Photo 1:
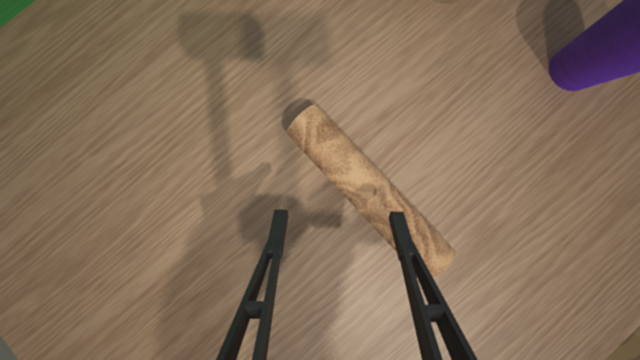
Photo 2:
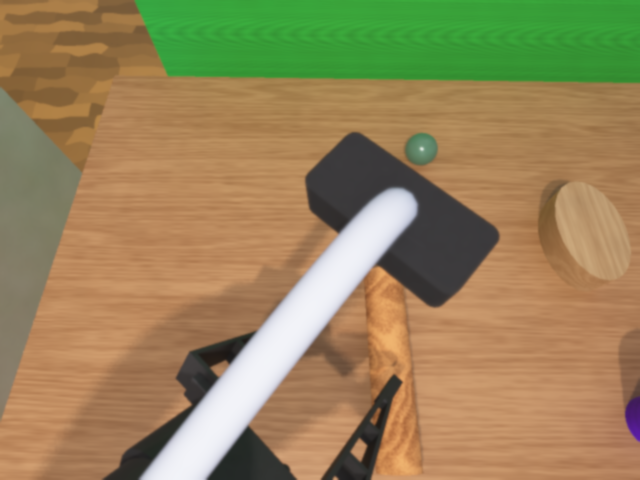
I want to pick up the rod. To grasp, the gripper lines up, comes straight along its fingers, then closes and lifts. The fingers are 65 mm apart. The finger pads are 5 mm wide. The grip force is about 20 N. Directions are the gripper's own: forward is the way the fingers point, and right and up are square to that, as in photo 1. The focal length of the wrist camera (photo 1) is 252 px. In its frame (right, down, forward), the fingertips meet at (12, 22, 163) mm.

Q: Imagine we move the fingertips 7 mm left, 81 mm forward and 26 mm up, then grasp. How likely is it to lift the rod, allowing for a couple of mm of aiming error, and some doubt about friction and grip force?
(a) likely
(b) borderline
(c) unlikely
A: c
